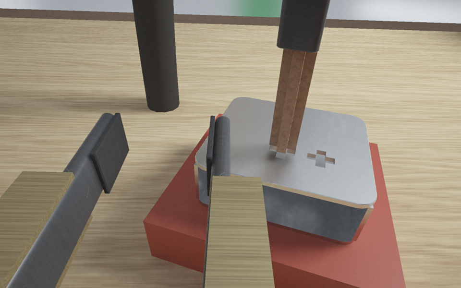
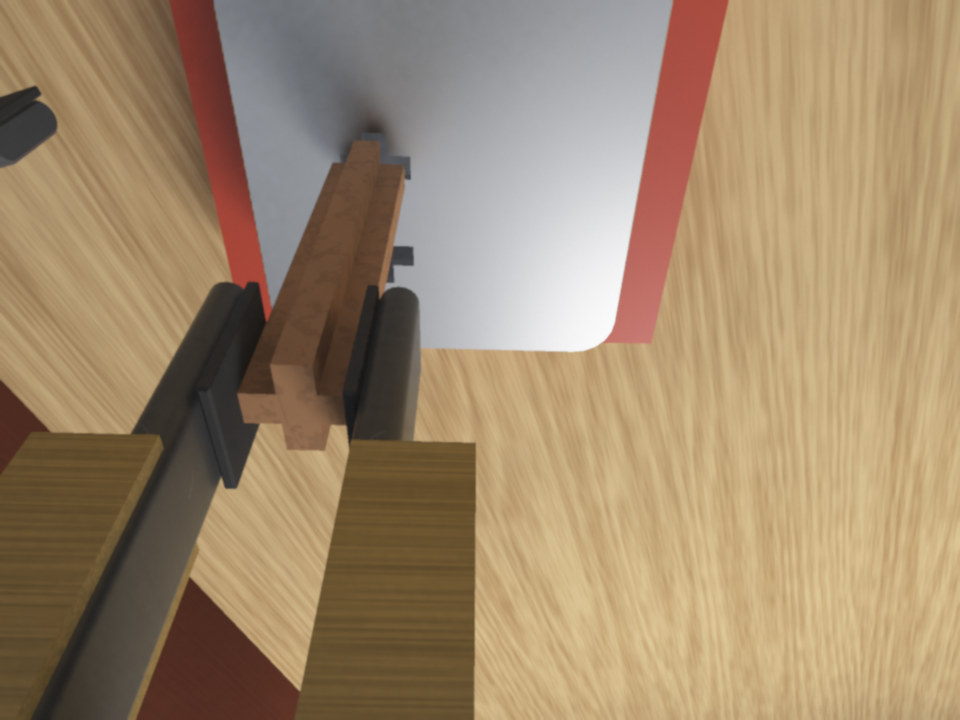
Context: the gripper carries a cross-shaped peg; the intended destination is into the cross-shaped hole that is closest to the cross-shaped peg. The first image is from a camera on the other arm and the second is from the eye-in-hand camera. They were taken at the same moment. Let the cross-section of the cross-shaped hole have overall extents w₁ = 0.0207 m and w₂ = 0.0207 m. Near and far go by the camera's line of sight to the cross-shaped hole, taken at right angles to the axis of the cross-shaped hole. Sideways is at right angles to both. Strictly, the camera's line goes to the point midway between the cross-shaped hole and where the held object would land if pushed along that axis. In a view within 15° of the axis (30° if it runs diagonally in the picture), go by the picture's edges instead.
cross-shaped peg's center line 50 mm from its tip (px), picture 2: [342, 264]
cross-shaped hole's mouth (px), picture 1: [282, 150]
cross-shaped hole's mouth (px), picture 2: [375, 167]
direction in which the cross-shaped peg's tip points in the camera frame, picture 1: [-0.03, 0.80, 0.60]
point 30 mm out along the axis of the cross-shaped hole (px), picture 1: [288, 117]
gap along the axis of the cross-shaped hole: 6 mm
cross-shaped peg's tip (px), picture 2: [369, 175]
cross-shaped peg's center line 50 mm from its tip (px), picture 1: [294, 85]
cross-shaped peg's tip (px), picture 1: [282, 144]
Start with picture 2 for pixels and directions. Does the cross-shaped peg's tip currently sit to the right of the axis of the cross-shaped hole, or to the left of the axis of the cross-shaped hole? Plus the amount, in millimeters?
left, 1 mm
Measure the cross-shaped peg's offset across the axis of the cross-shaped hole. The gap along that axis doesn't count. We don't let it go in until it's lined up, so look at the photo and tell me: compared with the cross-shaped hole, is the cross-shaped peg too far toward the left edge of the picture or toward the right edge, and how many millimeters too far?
Toward the left edge, 1 mm
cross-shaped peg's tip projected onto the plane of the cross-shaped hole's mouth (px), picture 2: [371, 166]
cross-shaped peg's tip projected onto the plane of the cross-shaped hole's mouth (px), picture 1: [281, 151]
